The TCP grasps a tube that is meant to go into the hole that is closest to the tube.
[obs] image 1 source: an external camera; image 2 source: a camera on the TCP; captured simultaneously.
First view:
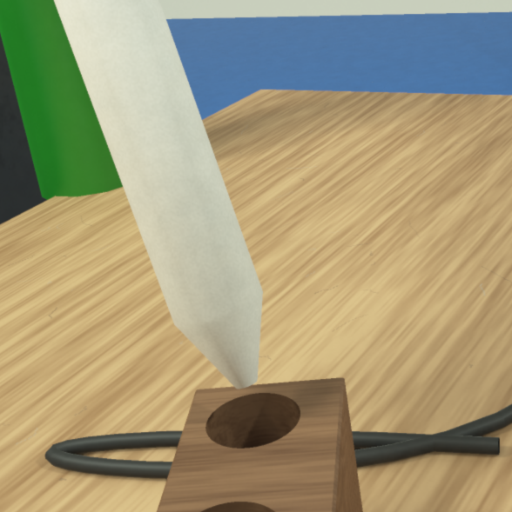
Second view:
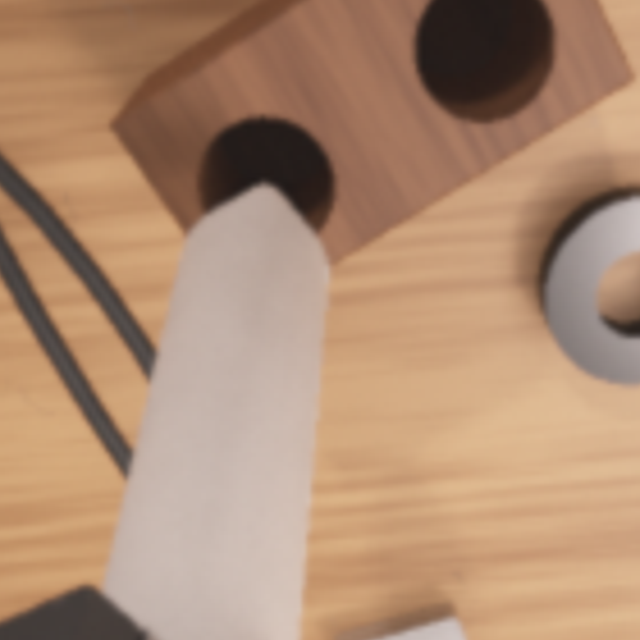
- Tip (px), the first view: (246, 383)
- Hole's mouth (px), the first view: (253, 419)
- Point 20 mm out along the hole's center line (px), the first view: (241, 355)
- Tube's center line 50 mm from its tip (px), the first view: (182, 207)
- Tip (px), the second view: (265, 201)
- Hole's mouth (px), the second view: (267, 187)
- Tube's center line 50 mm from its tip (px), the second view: (238, 372)
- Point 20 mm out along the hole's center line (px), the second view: (263, 213)
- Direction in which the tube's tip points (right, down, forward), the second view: [0.00, -0.71, 0.70]
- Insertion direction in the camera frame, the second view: [-0.07, -0.48, 0.87]
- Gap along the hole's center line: 11.4 mm
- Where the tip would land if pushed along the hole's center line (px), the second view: (267, 186)
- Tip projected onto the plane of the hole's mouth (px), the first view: (253, 419)
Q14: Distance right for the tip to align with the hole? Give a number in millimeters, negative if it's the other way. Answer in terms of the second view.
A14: -0.2
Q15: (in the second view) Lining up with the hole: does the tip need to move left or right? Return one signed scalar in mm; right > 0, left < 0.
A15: -0.2
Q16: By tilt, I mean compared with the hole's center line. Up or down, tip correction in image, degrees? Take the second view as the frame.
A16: Down 17°
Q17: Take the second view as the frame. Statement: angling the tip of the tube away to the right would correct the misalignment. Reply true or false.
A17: false
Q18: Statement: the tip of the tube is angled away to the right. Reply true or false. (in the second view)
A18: true
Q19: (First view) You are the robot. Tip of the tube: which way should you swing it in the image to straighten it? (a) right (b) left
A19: b
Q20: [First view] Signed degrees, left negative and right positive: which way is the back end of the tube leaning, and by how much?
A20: -9°
